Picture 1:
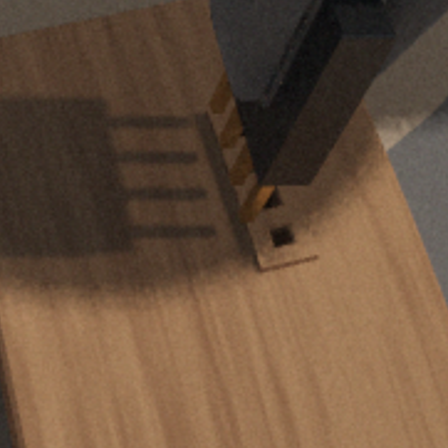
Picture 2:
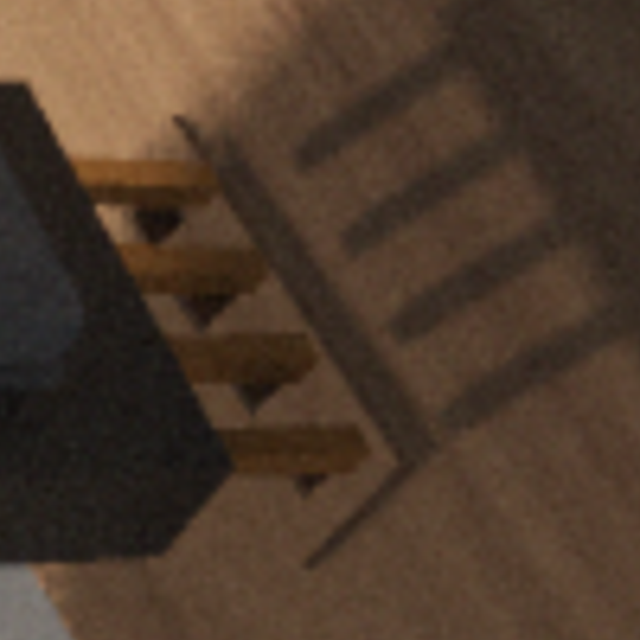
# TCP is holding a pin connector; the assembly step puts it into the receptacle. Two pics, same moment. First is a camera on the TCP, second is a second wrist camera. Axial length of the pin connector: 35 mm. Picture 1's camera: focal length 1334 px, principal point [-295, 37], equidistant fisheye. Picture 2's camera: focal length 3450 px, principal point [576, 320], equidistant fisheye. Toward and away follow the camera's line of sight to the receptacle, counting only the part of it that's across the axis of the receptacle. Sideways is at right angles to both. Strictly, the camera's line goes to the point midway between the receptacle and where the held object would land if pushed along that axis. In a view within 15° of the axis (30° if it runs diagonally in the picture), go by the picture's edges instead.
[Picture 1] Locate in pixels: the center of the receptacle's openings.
[261, 179]

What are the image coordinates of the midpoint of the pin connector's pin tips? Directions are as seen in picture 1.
[230, 161]

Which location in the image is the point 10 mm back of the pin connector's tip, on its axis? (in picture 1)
[258, 109]

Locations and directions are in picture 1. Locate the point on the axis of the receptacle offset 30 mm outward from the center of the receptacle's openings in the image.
[294, 15]

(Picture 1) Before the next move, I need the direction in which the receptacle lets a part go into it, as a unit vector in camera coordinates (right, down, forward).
[0.22, 0.62, 0.76]

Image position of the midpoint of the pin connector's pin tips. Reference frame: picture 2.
[279, 314]

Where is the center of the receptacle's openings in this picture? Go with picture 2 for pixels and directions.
[230, 333]

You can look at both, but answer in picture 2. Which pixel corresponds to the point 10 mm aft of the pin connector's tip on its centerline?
[108, 313]

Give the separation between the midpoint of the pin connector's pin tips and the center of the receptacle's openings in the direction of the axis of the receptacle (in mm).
1.7 mm

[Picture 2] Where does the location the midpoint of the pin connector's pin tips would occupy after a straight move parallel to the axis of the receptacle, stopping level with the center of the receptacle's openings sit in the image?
[301, 319]

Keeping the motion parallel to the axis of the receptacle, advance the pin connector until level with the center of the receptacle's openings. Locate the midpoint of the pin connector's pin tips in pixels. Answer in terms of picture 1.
[229, 169]

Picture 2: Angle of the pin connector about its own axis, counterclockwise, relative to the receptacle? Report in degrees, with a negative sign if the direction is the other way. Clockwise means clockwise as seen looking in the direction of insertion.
-4

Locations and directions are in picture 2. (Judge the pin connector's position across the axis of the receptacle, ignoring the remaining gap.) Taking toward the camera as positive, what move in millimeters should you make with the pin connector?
-3.8 mm

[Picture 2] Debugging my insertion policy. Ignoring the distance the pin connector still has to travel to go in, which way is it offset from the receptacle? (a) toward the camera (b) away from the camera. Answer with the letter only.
a

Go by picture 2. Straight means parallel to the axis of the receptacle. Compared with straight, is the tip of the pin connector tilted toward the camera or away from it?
The tip is tilted 8° toward the camera.

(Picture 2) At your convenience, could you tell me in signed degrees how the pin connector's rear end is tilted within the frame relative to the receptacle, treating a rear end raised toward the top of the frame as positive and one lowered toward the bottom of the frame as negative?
-10°
